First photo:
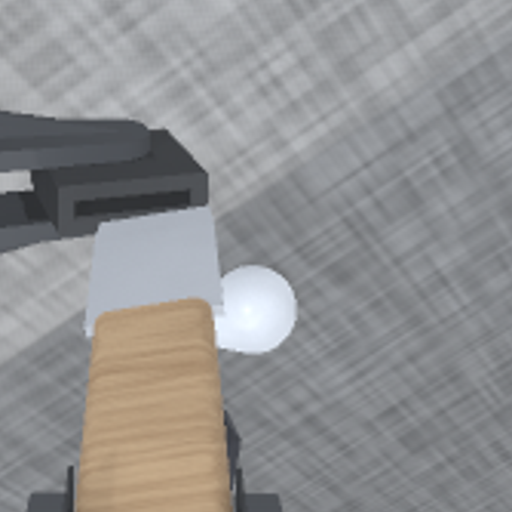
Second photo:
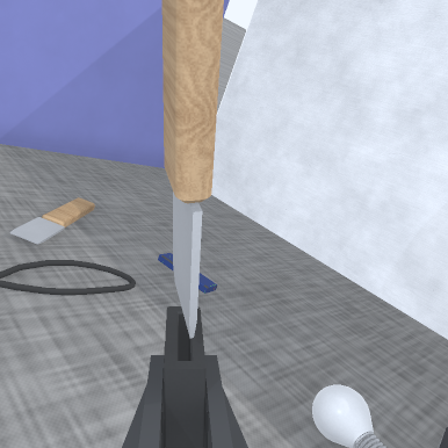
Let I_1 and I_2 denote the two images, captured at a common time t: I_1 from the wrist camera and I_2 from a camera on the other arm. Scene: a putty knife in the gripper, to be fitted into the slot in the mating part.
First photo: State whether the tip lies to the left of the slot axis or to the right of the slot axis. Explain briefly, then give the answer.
Tip at [154, 216], slot at [134, 204]
Gap along the axis ≈ 8.2 mm
Pushed straight in, it lands at [144, 202]
Its miss has a component of 10.0 px to the right
Scale that way ≈ 4.17 px/mm
Offset = 10.0 / 4.17 = 2.4 mm
=> right

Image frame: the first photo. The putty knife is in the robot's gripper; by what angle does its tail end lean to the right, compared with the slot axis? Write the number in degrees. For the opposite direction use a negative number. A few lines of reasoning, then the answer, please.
Tip at [154, 216]
50 mm back along its center line: [154, 329]
If it were straight, that would be at [233, 322]
The difference has a component of 76.3 px to the left
At about 5.18 px/mm, that's 76.3 / 5.18 = 14.7 mm
Its tail end leans asin(14.7 / 50) = 17° that way, so its tip points to the right
=> -17

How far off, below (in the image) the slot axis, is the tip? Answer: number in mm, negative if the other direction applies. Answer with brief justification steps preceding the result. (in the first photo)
Tip at [154, 216], slot at [134, 204]
Gap along the axis ≈ 8.2 mm
Pushed straight in, it lands at [144, 202]
Its miss has a component of 0.2 px toward the top of the picture
Scale that way ≈ 3.96 px/mm
Offset = 0.2 / 3.96 = 0.1 mm
=> -0.1

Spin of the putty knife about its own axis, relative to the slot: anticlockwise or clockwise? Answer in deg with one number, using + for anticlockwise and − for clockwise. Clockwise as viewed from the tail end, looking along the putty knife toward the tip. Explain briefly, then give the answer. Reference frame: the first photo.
Across its tip, its midline runs from [100, 225] to [209, 207]
Matched to the slot, that would run from [99, 215] to [210, 217]
So it's rolled about 11° anticlockwise
=> 11
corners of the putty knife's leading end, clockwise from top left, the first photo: [100, 223], [209, 205], [209, 209], [101, 227]
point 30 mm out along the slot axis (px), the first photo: [174, 259]
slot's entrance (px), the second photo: [184, 333]
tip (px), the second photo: [183, 308]
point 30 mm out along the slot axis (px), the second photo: [184, 249]
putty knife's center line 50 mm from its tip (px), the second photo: [186, 175]
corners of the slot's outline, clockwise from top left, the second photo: [178, 312], [188, 312], [191, 359], [178, 359]
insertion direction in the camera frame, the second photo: [0.00, 0.95, 0.31]
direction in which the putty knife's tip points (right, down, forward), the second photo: [-0.01, 0.81, 0.58]
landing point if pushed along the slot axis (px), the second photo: [183, 329]

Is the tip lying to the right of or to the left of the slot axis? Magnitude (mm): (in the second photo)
left, 0.2 mm

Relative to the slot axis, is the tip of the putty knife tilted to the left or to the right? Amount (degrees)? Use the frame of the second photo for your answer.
left, 1°
